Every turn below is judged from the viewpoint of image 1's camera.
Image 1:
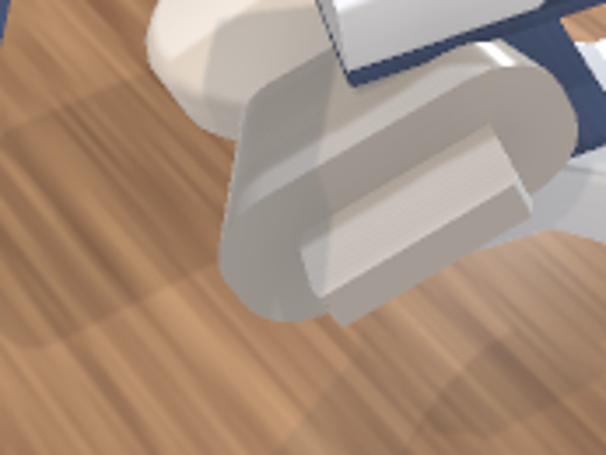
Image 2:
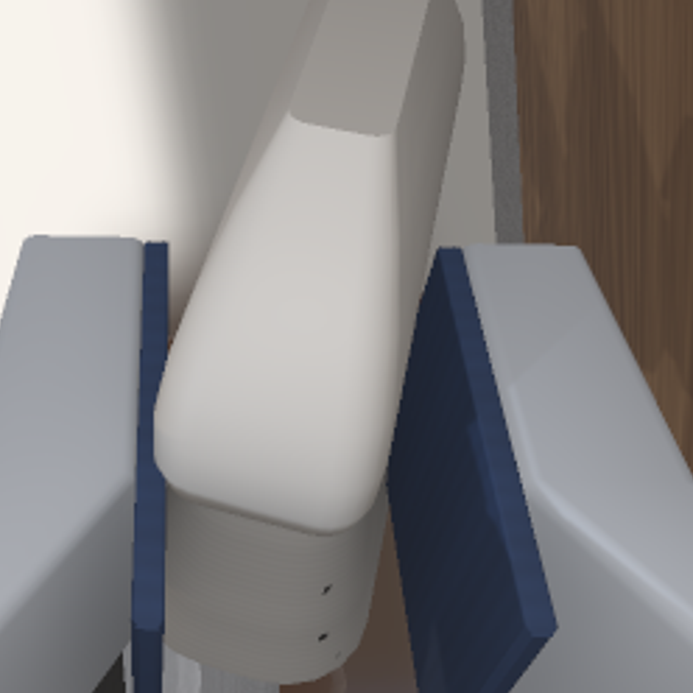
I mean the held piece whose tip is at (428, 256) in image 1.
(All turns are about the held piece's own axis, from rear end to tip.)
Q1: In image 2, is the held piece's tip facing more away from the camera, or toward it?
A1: away
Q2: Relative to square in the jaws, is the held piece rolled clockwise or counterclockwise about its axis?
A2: counterclockwise
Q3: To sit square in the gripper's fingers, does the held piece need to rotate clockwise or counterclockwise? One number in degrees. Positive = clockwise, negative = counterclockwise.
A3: 16.2
